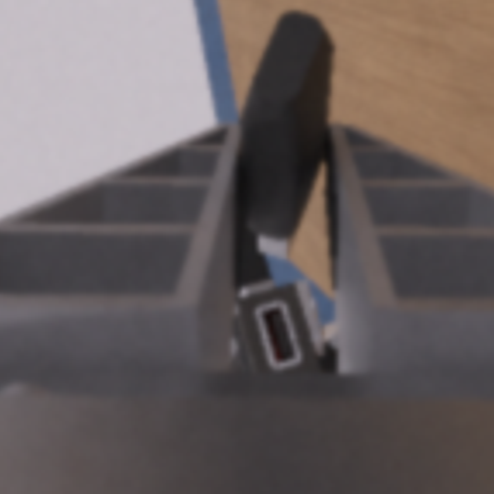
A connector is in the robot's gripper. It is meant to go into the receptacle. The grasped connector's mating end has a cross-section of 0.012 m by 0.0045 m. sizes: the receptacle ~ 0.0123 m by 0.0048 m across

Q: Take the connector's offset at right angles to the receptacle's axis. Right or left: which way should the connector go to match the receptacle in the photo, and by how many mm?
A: Left, 1 mm

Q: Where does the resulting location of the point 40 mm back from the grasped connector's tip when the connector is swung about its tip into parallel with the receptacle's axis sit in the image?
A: (287, 81)

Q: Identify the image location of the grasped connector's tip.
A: (286, 221)

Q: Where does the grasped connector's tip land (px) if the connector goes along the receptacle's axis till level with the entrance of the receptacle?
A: (285, 357)

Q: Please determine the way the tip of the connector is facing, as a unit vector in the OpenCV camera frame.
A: [0.00, 0.51, 0.86]

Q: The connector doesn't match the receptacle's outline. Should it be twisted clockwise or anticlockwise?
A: anticlockwise

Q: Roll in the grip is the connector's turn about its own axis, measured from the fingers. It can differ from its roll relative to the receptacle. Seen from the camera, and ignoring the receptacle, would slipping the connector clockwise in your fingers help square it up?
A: No

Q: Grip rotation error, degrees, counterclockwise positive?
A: -19°

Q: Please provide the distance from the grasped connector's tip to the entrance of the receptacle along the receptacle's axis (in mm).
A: 70 mm

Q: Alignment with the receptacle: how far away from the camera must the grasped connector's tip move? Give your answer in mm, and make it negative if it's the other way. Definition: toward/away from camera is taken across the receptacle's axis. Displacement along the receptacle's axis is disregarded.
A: 5

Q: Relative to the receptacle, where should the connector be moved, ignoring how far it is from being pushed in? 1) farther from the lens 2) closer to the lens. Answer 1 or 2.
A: 1

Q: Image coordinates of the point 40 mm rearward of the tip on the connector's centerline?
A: (287, 81)

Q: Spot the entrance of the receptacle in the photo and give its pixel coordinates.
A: (278, 334)
